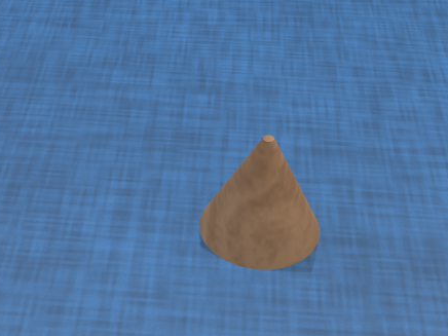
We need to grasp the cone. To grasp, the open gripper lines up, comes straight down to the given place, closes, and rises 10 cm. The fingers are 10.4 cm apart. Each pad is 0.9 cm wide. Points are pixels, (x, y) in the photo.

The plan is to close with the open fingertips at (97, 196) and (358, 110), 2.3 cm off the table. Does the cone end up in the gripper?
No.
